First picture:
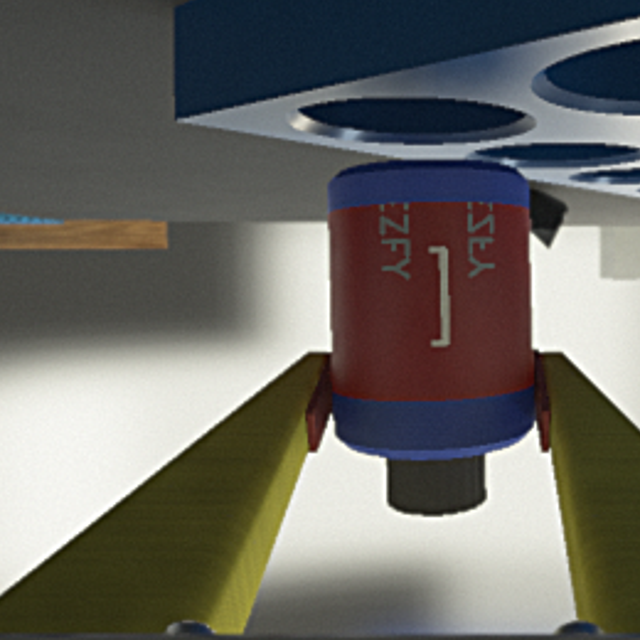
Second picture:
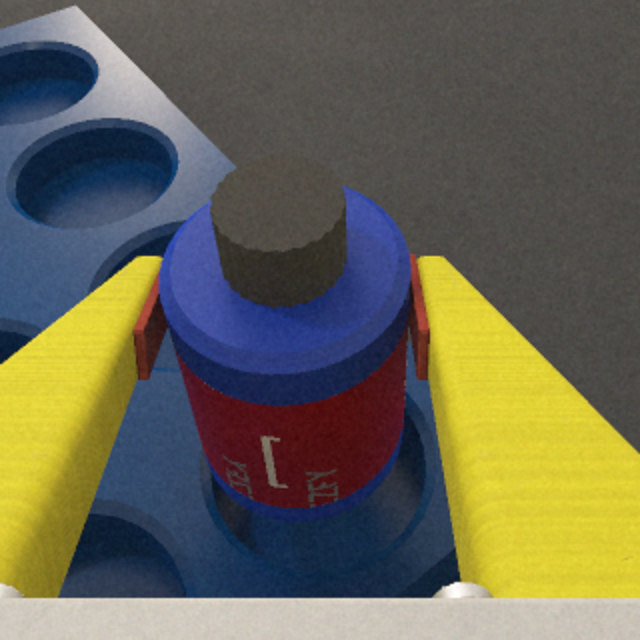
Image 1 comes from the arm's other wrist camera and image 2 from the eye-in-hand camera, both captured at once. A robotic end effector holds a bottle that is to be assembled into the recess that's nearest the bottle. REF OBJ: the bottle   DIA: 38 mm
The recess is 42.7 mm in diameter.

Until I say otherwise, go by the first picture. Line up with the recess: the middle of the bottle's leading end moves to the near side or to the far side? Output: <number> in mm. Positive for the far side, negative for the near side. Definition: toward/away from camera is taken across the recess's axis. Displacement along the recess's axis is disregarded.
-0.5
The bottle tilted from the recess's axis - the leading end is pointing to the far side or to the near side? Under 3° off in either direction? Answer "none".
none
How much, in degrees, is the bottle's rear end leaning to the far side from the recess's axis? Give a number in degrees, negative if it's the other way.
-2
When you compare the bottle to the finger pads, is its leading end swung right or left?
left
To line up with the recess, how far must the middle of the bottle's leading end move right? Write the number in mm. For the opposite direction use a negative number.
-2.8
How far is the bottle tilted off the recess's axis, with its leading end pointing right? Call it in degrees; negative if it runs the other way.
-1
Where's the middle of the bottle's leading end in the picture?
(428, 174)
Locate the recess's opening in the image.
(413, 125)
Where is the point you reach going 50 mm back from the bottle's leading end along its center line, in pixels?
(435, 436)
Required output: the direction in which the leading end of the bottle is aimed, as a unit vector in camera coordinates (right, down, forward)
[-0.03, -1.00, 0.01]
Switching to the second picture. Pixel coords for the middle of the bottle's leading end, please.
(303, 427)
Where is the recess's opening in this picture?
(318, 455)
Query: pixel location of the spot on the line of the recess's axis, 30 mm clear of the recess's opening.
(315, 365)
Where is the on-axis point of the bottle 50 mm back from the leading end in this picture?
(284, 255)
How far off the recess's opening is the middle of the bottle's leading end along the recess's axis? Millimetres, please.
9.2 mm
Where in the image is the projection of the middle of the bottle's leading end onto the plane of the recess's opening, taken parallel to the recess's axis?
(304, 452)
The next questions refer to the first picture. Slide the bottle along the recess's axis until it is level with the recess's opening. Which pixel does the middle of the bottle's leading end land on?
(428, 125)
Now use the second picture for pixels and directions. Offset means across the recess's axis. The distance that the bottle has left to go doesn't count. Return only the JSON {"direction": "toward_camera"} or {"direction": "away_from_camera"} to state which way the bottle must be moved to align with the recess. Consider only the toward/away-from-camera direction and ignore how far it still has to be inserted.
{"direction": "toward_camera"}
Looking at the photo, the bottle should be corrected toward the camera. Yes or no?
Yes
